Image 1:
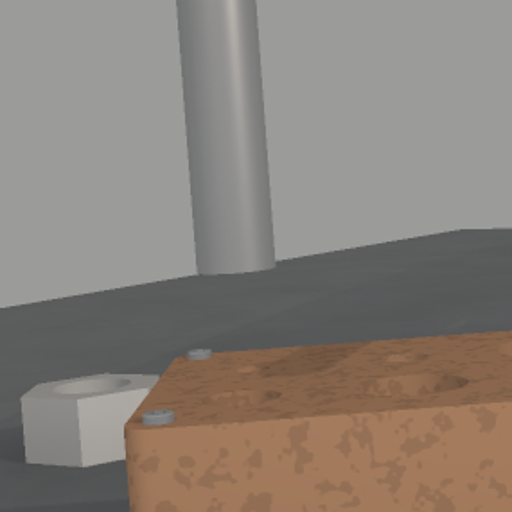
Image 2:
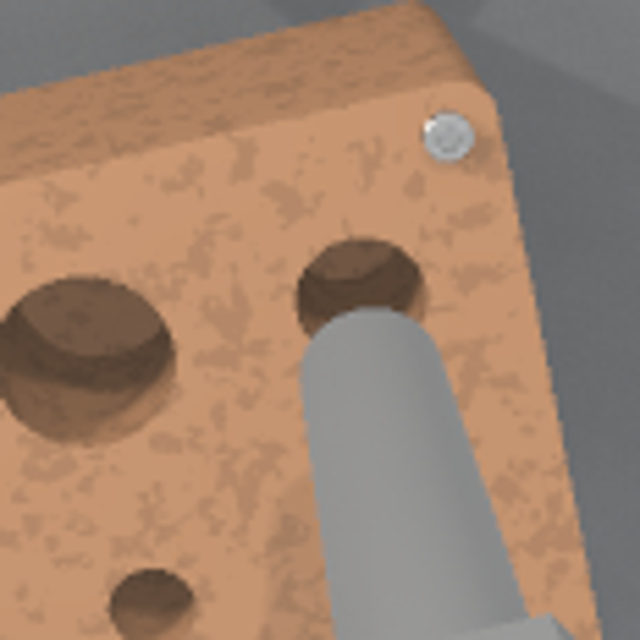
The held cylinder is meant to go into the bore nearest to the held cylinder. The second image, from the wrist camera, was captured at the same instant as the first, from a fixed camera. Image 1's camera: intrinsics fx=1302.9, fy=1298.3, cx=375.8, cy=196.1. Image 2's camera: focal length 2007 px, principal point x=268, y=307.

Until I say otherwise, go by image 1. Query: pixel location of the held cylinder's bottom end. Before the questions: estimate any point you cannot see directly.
x=236, y=269

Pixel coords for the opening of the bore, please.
x=241, y=397

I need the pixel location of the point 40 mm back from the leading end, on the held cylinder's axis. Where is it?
x=219, y=40

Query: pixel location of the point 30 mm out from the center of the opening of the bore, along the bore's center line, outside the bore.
x=228, y=227

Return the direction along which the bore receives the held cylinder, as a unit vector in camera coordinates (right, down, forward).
[0.07, 1.00, 0.04]

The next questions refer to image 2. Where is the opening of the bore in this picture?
x=361, y=300

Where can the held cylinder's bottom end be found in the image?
x=371, y=376

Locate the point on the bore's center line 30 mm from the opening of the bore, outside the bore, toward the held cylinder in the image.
x=387, y=404

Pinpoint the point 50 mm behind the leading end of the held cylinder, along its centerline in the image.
x=430, y=623

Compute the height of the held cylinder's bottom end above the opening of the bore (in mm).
22.6 mm

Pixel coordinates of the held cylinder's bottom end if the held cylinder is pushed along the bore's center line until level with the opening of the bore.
x=353, y=300

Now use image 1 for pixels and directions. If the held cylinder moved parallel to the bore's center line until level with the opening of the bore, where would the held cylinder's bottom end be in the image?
x=246, y=397

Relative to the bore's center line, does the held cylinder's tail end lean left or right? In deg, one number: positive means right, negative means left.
0

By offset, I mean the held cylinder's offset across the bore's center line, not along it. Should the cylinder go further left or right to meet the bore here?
left

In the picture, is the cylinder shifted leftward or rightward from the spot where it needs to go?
It's shifted rightward.
